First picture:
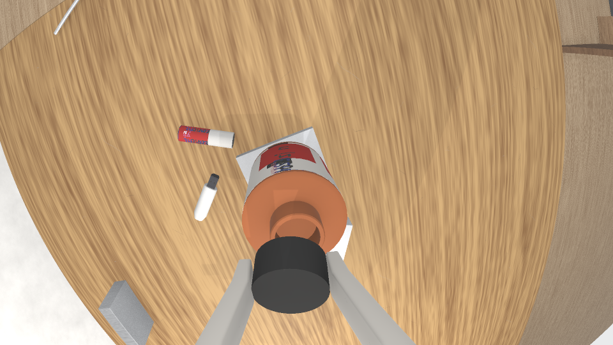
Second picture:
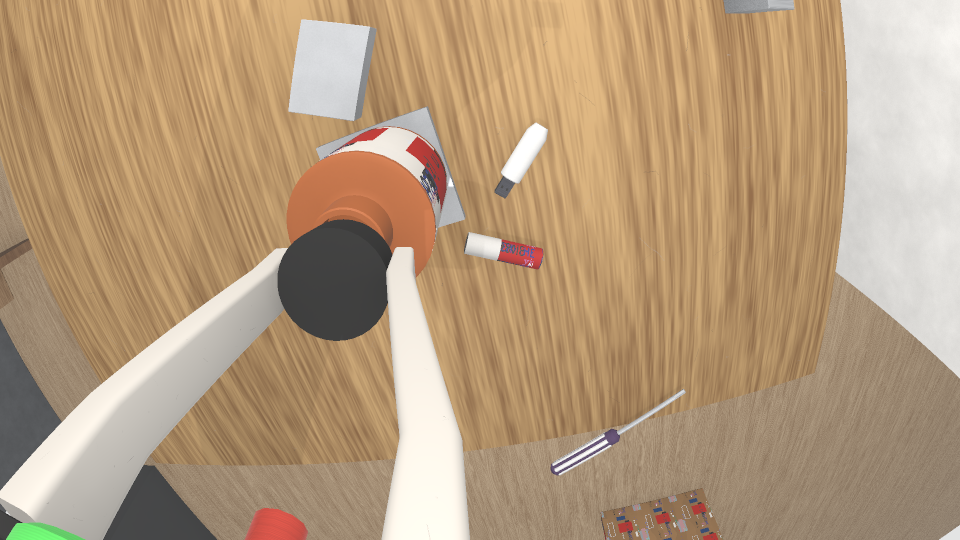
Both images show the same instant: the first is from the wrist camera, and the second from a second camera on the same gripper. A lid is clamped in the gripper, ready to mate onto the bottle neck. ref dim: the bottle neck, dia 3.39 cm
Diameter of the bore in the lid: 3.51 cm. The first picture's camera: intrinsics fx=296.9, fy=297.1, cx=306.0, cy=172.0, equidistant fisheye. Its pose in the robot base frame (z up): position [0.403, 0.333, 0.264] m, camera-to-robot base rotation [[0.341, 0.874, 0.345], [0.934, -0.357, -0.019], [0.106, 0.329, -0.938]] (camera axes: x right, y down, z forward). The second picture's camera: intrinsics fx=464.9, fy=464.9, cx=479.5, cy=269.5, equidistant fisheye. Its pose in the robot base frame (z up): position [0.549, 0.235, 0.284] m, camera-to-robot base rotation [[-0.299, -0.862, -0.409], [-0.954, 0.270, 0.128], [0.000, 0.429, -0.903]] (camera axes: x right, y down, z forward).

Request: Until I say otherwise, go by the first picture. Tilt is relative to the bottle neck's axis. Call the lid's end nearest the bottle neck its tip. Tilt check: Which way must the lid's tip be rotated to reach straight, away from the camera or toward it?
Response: The tip must be rotated 11.6° away from the camera.

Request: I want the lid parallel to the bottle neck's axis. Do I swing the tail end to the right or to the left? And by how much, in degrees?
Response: 5.1° right

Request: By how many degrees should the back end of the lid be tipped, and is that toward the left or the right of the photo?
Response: 5.1°, toward the right.

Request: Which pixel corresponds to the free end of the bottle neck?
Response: (297, 238)

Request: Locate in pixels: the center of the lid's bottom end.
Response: (290, 261)

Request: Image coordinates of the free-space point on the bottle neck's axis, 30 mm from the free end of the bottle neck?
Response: (302, 268)

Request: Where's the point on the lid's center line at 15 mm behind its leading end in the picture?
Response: (290, 283)

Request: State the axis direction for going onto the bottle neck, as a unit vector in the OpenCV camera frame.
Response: [-0.11, -0.33, 0.94]

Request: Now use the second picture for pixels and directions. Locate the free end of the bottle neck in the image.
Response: (346, 246)

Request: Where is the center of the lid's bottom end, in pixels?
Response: (344, 270)

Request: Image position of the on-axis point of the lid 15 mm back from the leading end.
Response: (336, 281)

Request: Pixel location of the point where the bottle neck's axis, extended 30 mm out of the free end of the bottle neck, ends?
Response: (325, 278)

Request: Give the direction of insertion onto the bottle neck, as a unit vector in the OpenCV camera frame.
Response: [0.00, -0.43, 0.90]

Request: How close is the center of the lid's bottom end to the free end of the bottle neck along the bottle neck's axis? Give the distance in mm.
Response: 23.0 mm

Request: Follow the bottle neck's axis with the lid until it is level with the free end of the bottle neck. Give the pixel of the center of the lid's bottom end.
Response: (359, 246)

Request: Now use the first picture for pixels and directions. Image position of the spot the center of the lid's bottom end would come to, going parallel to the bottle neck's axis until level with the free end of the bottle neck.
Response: (288, 239)
